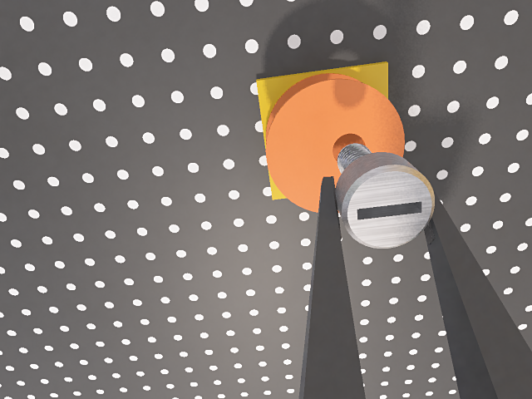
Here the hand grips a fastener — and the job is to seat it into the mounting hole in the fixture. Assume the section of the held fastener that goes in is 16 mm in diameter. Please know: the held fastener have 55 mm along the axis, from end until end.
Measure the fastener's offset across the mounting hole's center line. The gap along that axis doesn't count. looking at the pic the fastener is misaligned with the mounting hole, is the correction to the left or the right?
to the right
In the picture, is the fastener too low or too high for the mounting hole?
It's too high in the picture.
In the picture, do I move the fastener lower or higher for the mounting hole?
Move it lower in the picture.
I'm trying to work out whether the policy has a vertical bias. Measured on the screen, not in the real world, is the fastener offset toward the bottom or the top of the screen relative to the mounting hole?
Top
